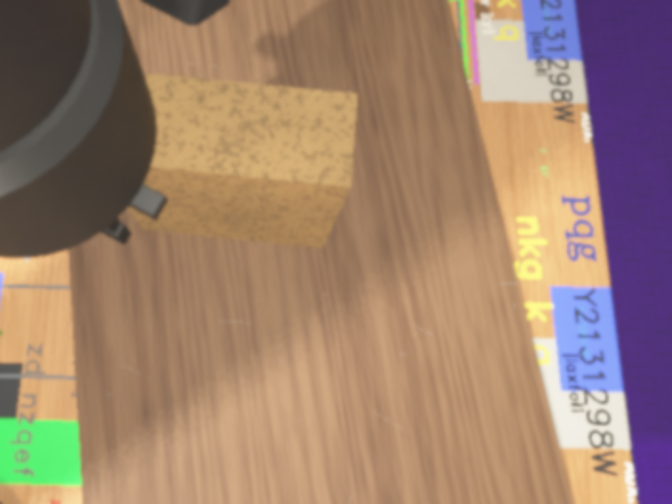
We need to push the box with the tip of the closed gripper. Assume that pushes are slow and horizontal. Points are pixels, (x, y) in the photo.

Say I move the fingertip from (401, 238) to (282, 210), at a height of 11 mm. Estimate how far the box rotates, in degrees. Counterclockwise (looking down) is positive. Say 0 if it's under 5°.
0
